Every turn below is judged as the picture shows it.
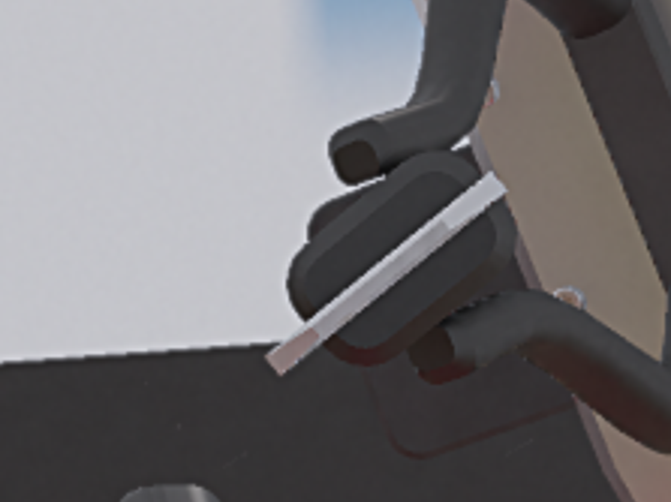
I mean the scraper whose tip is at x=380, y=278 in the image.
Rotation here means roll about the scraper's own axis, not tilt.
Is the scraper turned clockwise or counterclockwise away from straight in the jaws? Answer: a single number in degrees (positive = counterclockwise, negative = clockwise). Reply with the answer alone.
18
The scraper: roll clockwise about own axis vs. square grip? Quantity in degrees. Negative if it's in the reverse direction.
-18
